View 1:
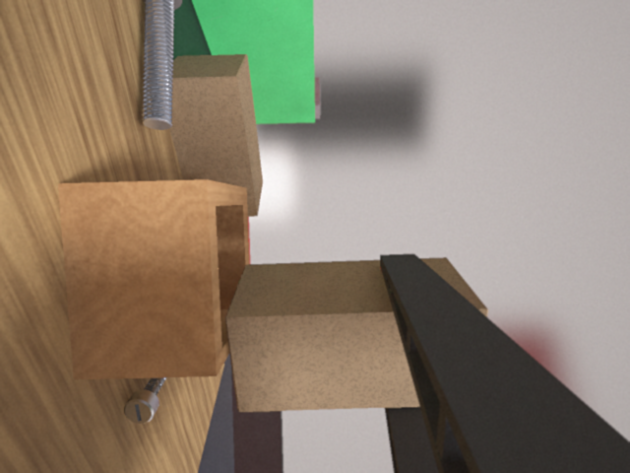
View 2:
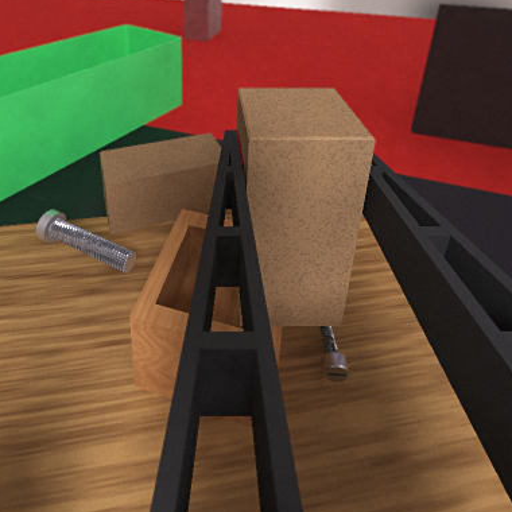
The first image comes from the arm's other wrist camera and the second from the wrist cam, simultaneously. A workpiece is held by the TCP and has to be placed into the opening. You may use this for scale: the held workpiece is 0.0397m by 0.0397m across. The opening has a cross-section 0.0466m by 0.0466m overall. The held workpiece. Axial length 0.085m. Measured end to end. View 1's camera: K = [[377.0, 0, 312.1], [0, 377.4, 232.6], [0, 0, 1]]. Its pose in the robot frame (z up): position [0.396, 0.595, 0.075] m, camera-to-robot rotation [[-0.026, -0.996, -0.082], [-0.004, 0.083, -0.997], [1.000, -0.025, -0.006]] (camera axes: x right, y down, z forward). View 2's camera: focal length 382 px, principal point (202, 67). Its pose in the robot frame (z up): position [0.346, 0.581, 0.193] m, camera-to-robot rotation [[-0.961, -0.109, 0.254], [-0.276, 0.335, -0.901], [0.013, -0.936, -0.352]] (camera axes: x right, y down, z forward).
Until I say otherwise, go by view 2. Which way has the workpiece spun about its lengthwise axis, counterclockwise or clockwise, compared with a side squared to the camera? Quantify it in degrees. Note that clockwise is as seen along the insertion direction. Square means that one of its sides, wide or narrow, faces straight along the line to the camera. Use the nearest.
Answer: counterclockwise, 16°
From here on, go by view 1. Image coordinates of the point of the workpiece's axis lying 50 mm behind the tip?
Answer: (369, 328)
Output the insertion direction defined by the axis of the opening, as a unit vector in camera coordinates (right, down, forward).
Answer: [-1.00, 0.03, 0.01]
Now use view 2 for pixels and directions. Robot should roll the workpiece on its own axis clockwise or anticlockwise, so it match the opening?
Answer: clockwise
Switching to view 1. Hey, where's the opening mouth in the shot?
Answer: (234, 266)
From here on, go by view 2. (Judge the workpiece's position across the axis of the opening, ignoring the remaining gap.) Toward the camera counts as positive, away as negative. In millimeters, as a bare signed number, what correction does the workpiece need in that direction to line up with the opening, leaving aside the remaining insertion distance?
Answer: -1.8
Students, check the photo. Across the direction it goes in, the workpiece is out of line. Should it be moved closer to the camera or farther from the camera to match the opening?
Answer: Farther
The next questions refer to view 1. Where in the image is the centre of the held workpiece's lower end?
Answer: (241, 332)
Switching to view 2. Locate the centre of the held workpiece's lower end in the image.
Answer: (280, 282)
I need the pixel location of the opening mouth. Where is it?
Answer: (222, 271)
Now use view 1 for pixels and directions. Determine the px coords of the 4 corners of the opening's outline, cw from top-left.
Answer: (215, 205), (243, 204), (247, 308), (222, 349)
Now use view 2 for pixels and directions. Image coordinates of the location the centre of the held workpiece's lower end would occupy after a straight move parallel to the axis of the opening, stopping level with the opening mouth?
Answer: (280, 285)
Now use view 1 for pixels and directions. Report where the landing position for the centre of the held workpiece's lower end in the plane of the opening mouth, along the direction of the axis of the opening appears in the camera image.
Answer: (237, 332)
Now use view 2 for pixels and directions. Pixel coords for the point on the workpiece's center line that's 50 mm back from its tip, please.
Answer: (289, 189)
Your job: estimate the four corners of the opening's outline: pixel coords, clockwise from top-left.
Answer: (189, 225), (278, 245), (266, 335), (154, 303)
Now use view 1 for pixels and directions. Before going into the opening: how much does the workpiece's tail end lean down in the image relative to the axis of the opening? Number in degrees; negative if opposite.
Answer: -1
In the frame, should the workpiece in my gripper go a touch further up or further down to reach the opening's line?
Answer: up
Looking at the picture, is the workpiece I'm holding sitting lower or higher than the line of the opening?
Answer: lower
